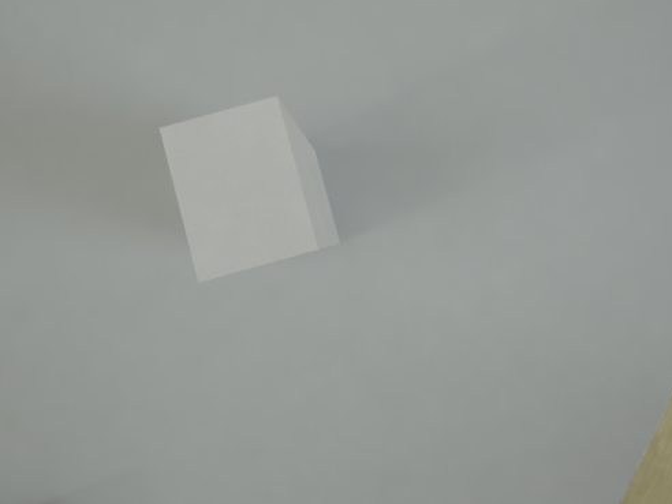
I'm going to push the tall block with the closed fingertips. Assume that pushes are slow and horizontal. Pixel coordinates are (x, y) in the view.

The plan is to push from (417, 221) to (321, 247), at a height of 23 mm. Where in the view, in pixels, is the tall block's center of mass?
(271, 199)

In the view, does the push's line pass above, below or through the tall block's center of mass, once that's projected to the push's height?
Below it

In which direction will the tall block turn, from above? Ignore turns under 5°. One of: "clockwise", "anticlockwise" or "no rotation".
clockwise
